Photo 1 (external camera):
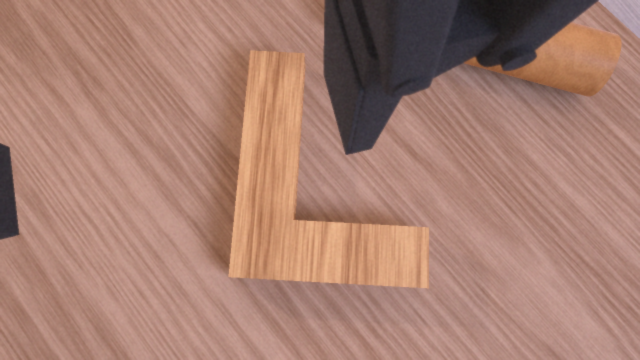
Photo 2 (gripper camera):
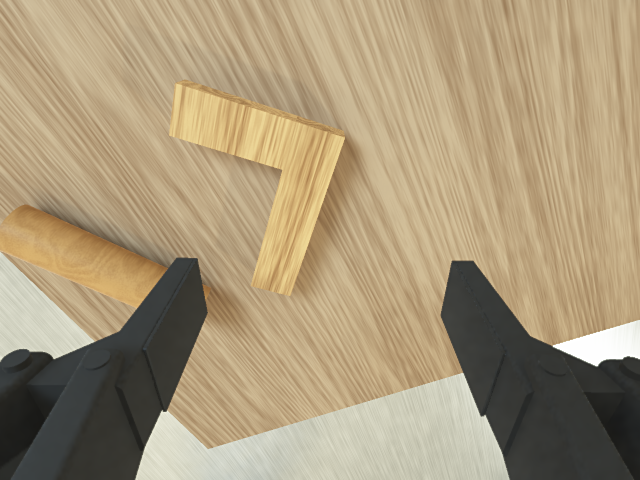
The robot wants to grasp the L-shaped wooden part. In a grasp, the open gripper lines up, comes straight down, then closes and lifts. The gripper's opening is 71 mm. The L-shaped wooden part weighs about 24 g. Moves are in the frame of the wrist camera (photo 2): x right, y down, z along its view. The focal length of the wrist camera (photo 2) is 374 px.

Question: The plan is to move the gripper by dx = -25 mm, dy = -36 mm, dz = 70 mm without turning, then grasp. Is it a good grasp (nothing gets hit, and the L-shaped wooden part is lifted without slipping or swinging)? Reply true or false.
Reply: true

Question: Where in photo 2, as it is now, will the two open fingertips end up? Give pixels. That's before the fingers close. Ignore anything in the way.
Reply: (196, 194) and (344, 195)

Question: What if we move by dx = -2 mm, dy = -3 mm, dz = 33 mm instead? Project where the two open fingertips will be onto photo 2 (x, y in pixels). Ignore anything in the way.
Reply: (226, 269) and (412, 270)

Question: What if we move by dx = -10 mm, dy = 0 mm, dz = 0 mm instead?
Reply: (167, 286) and (409, 289)

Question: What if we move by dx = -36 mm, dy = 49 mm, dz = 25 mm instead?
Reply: (125, 412) and (322, 415)

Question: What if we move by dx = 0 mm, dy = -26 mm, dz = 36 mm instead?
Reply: (232, 209) and (414, 210)
